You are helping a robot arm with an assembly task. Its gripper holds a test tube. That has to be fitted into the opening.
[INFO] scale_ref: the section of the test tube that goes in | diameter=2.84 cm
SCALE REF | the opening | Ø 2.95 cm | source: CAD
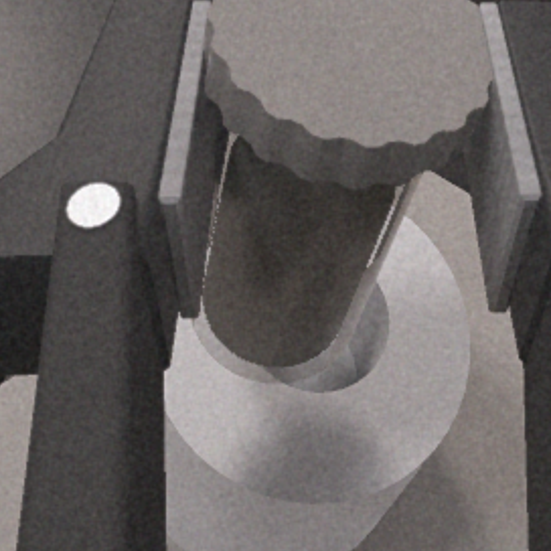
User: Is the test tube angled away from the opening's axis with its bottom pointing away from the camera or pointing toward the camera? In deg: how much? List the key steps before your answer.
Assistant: If it were straight, the test tube would be seen about 28° from end-on
It's seen about 29° from end-on
Its upper end leans 29 - 28 = 1° away from the camera, so its bottom points toward the camera
Final answer: Toward, 1°
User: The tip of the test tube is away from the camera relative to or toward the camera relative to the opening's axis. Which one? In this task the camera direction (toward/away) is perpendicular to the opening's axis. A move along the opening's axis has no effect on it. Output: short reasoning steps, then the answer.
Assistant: Bottom at (274, 299), opening at (316, 314)
Gap along the axis ≈ 23.0 mm
Pushed straight in, it lands at (254, 359)
Its miss has a component of 65.5 px toward the camera
Scale that way ≈ 5.18 px/mm
Offset = 65.5 / 5.18 = 12.6 mm
Final answer: Toward
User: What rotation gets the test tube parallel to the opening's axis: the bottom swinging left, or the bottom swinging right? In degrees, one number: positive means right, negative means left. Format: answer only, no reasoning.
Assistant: -1
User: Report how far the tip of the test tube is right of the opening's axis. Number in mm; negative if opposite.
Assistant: -8.1
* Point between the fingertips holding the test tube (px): (344, 64)
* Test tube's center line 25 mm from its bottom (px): (300, 215)
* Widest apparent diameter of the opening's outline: 152 px
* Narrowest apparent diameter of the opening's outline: 142 px
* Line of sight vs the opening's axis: 28°
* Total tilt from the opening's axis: 2°
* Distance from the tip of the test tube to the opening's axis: 15.0 mm
